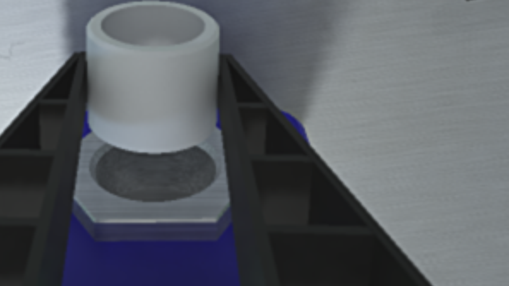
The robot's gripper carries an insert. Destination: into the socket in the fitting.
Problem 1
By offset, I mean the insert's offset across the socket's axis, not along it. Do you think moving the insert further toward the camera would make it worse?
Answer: Yes

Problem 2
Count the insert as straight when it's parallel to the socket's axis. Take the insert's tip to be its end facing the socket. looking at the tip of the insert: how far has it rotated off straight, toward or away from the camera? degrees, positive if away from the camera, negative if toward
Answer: +2°

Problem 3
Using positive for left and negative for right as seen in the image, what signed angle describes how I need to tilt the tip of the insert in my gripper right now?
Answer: -2°
